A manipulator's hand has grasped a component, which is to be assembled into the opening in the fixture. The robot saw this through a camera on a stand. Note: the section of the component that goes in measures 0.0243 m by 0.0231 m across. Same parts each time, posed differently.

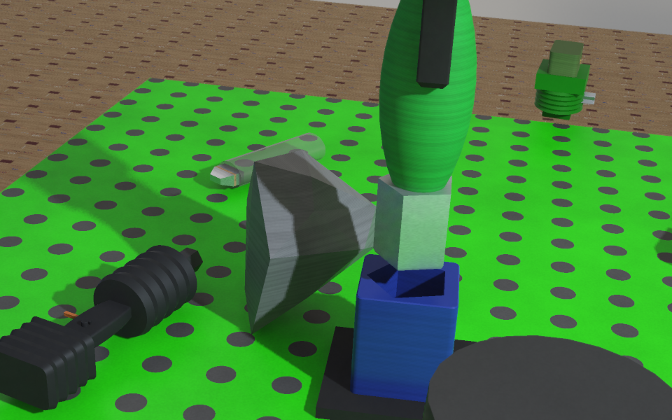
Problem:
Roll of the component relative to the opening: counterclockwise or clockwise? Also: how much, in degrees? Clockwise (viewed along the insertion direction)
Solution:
0.0°

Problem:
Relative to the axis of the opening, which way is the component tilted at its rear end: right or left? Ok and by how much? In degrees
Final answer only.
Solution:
0.0°
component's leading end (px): (411,255)
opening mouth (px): (409,279)
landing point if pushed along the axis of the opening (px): (409,279)
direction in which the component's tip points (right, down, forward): [-0.05, 0.91, 0.42]

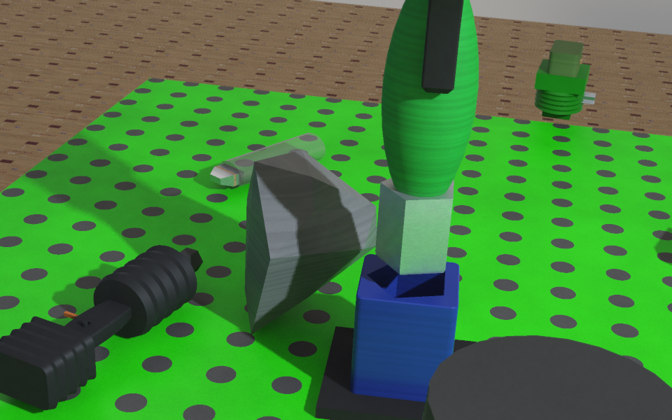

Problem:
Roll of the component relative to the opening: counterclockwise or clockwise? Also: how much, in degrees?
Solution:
0.0°

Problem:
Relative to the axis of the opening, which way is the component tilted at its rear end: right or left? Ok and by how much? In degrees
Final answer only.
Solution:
0.1° right
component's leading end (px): (413,259)
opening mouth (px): (409,279)
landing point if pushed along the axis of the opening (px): (411,279)
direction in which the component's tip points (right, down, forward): [-0.05, 0.91, 0.42]

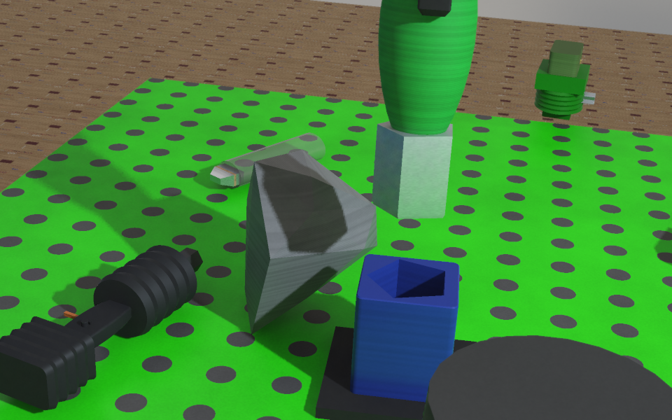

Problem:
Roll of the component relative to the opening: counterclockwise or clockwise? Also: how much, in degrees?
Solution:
0.6° counterclockwise
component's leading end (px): (411,207)
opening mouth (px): (409,279)
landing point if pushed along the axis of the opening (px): (404,283)
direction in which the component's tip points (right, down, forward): [-0.06, 0.94, 0.34]

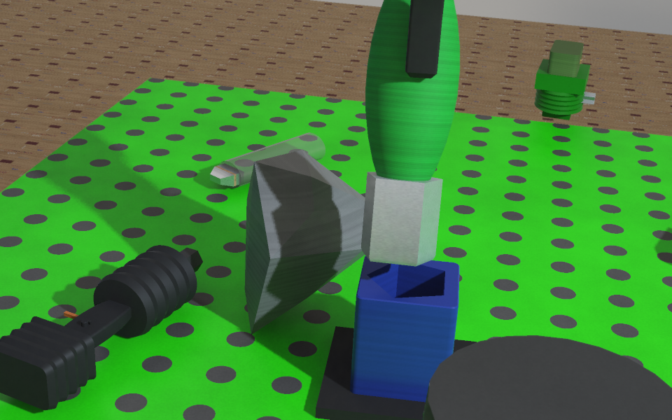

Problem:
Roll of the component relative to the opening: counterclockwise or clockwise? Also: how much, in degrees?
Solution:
21.4° clockwise

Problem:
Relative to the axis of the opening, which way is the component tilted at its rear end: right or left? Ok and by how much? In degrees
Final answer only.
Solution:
0.1° right
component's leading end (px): (396,257)
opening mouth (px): (409,279)
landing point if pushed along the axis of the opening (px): (393,287)
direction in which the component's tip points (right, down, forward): [-0.08, 0.98, 0.16]

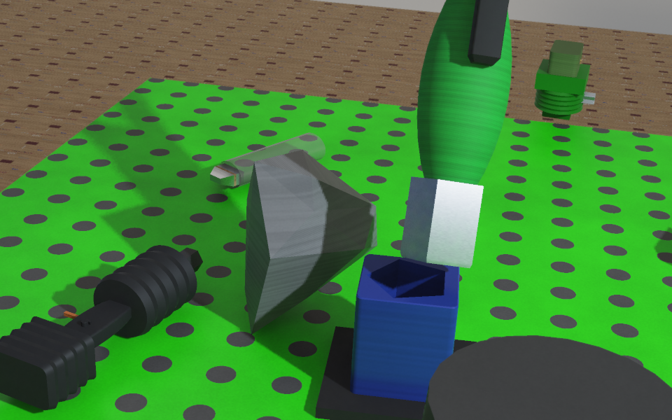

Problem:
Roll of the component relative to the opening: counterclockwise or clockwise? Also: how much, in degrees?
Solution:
1.4° clockwise

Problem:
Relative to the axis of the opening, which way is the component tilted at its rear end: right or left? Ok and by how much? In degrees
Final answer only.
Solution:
2.6° right
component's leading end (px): (438,262)
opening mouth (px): (409,279)
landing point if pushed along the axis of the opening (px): (436,286)
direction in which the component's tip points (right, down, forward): [-0.14, 0.99, 0.02]

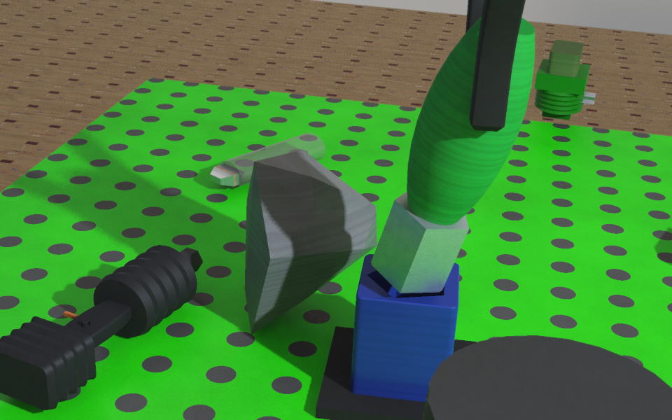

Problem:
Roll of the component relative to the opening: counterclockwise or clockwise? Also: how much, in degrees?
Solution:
10.9° counterclockwise

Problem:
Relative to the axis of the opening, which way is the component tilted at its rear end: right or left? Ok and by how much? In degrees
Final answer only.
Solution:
13.8° right
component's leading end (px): (407,272)
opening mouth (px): (409,279)
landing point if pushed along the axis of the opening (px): (406,286)
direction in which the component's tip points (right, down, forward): [-0.27, 0.79, 0.55]

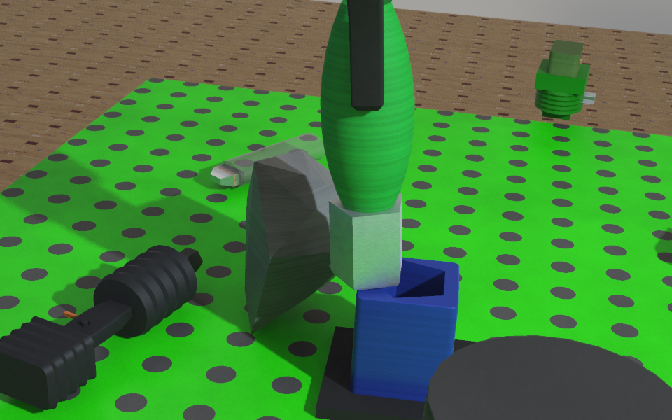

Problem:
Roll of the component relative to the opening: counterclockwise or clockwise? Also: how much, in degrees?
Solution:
0.7° counterclockwise

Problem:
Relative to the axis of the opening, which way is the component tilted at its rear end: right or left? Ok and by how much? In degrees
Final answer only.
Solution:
4.2° left
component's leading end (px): (369,274)
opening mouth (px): (409,279)
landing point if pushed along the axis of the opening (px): (369,276)
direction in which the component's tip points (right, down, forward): [0.02, 0.91, 0.41]
